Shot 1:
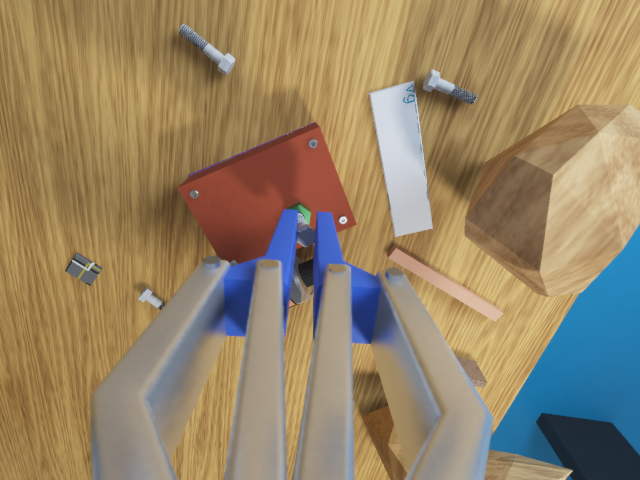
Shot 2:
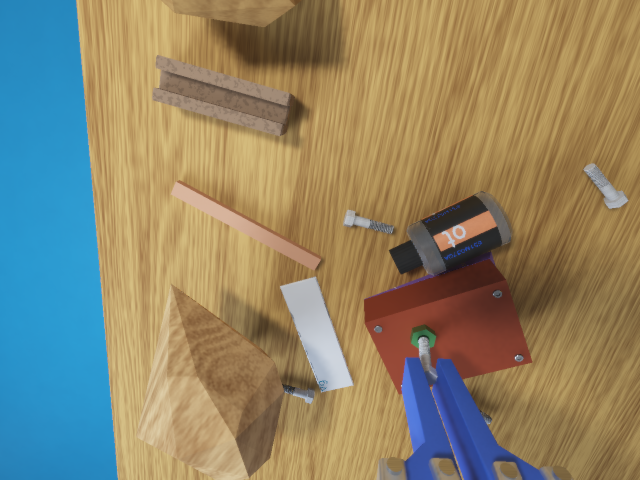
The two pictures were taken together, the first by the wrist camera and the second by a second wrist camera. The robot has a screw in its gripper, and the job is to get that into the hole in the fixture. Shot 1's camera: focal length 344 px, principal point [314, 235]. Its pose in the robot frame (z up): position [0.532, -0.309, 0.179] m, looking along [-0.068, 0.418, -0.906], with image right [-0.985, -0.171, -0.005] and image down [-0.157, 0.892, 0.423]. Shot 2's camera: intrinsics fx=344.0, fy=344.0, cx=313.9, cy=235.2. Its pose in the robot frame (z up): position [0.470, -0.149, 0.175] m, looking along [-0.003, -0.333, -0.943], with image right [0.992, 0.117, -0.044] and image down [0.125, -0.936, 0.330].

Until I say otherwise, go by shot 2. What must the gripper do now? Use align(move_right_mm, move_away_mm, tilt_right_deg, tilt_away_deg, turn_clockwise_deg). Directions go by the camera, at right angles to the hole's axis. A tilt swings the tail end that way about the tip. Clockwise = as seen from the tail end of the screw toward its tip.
align(0.0, -0.2, 6, 0, 0)
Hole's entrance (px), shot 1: [298, 217]
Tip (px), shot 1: [298, 217]
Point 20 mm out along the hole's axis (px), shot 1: [300, 234]
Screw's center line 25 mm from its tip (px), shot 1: [306, 237]
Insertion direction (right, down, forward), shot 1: [-0.08, -0.39, 0.92]
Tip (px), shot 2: [423, 340]
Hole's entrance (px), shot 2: [423, 339]
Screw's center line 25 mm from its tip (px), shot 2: [427, 378]
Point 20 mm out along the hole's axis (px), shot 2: [431, 368]
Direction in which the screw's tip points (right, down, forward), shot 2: [0.22, -0.38, 0.90]
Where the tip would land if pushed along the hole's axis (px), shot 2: [423, 340]
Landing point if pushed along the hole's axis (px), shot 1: [298, 217]
